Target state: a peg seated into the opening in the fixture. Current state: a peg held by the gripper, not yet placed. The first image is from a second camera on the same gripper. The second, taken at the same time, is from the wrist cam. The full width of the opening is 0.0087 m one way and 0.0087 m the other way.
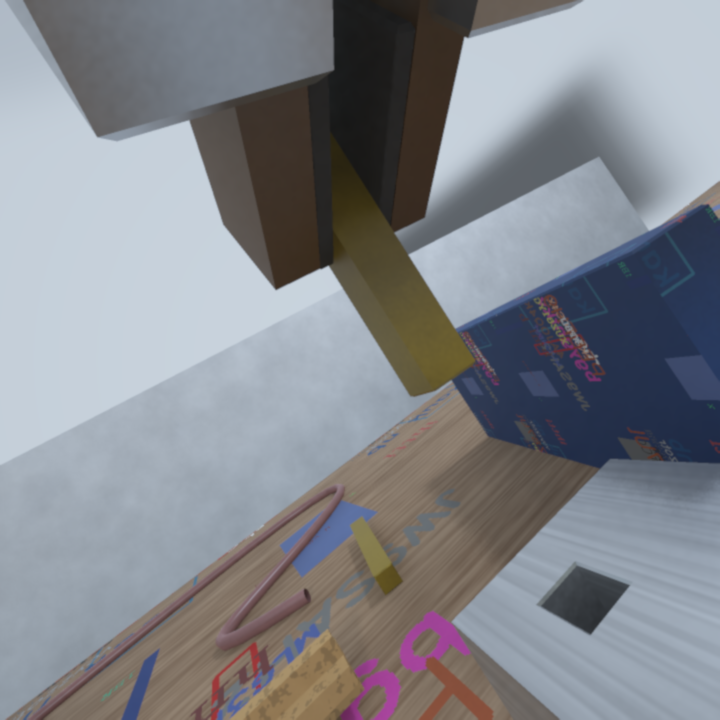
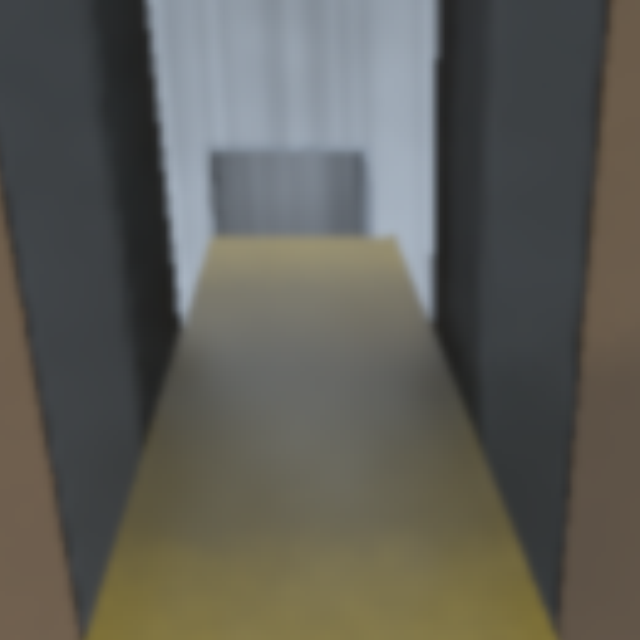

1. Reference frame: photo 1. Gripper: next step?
It's lined up and straight, so slide it straight in.
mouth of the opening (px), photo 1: (581, 594)
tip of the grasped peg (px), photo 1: (442, 381)
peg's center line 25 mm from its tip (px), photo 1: (348, 232)
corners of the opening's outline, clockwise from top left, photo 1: (575, 563), (628, 582), (589, 632), (539, 604)
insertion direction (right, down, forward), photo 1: [0.54, 0.84, -0.03]
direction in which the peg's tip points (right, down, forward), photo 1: [0.53, 0.85, -0.03]
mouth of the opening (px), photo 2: (292, 239)
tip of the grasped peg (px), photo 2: (307, 336)
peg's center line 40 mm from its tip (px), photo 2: (319, 583)
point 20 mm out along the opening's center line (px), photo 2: (299, 286)
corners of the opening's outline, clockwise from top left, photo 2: (210, 152), (365, 151), (370, 322), (223, 324)
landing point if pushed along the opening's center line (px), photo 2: (293, 242)
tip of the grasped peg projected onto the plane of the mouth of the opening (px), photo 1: (580, 593)
